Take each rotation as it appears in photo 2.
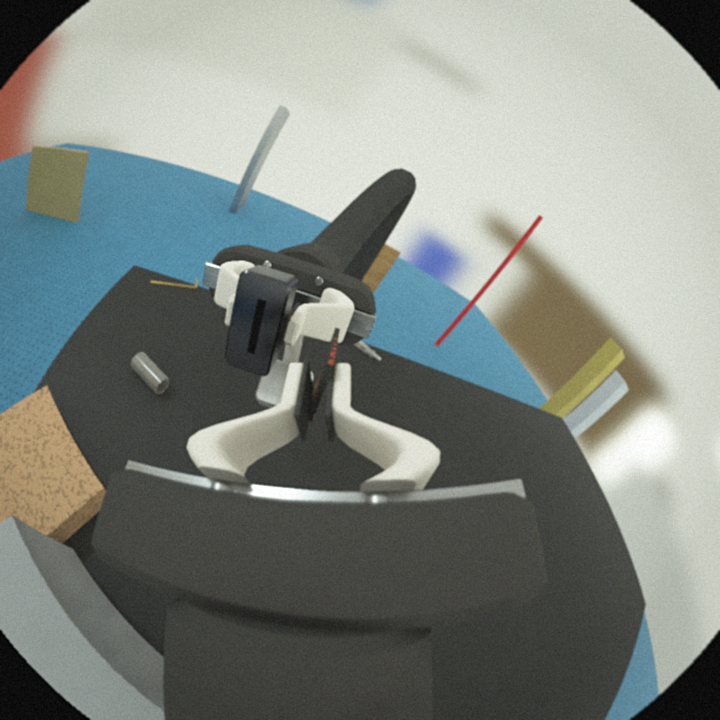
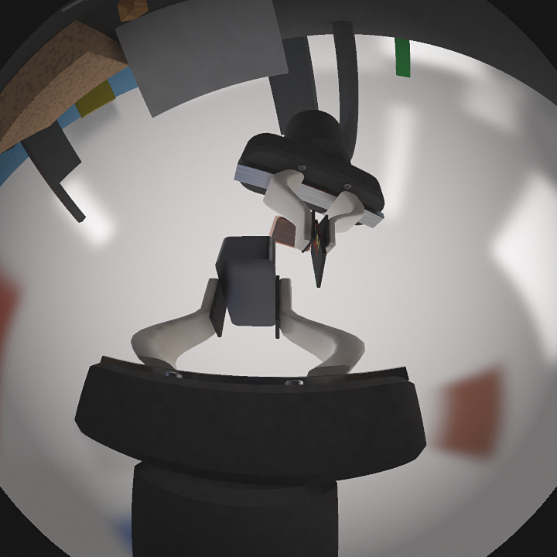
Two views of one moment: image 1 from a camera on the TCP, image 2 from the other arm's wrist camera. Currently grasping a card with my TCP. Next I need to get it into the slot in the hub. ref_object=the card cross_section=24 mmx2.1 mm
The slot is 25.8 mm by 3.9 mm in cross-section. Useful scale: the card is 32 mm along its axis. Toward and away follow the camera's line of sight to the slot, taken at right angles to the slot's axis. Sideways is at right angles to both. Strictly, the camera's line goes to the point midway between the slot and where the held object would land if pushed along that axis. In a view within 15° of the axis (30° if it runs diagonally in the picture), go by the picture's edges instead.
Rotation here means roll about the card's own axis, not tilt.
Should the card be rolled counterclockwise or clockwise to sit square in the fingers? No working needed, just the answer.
clockwise
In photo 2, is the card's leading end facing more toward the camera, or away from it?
toward
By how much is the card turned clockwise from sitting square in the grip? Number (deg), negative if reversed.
-20
